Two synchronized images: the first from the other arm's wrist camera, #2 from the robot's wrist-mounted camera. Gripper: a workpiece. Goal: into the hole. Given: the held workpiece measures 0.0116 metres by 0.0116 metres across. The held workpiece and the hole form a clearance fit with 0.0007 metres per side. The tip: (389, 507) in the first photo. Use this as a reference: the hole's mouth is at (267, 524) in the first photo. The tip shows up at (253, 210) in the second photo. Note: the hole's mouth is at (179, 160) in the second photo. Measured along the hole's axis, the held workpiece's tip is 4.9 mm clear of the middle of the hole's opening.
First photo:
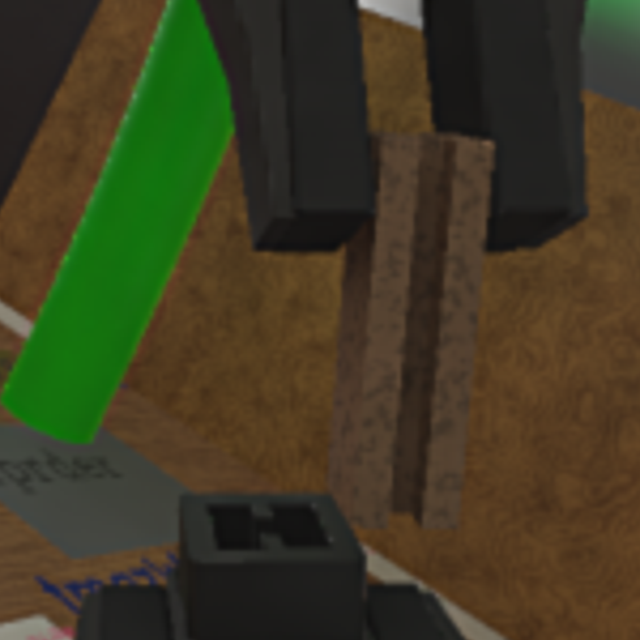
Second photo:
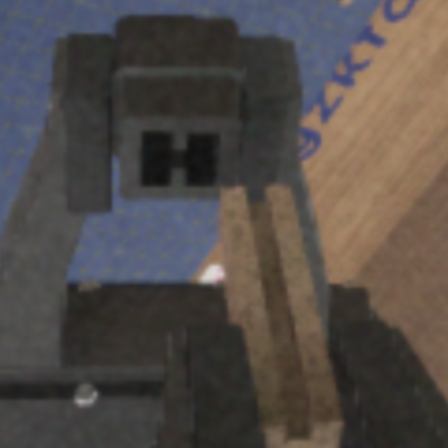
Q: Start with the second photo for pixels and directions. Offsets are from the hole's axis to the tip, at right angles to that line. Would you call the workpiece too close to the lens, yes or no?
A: No

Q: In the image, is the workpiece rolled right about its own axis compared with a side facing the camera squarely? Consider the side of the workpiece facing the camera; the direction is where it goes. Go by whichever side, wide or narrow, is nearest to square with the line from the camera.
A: Yes

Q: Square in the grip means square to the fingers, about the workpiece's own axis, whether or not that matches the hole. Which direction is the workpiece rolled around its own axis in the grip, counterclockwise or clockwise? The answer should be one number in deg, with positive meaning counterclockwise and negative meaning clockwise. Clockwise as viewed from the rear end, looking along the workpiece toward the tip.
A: 0

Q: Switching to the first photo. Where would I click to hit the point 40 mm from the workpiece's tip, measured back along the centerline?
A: (419, 150)

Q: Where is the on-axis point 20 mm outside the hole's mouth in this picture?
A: (271, 360)

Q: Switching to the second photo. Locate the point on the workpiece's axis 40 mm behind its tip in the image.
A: (294, 436)

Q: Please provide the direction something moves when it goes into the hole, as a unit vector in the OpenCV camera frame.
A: [-0.05, -0.60, 0.80]

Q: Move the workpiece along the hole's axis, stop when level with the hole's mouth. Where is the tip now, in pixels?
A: (250, 188)

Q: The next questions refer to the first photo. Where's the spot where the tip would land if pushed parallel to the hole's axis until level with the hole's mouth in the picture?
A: (387, 548)
